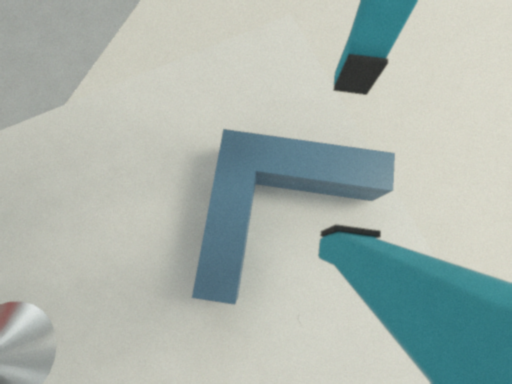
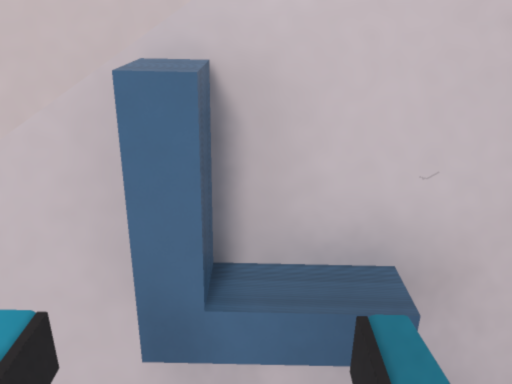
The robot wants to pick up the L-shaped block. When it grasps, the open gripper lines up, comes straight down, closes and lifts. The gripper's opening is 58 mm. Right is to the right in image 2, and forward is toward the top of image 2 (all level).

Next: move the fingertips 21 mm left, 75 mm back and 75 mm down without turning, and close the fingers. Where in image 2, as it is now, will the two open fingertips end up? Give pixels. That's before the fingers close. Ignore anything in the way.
[114, 354] and [252, 356]

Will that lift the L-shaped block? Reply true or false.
false

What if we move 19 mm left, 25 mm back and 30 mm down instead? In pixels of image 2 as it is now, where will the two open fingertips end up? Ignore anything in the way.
[50, 337] and [257, 340]

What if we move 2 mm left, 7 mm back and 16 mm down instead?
[78, 316] and [326, 320]

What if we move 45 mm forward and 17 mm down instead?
[51, 92] and [354, 96]
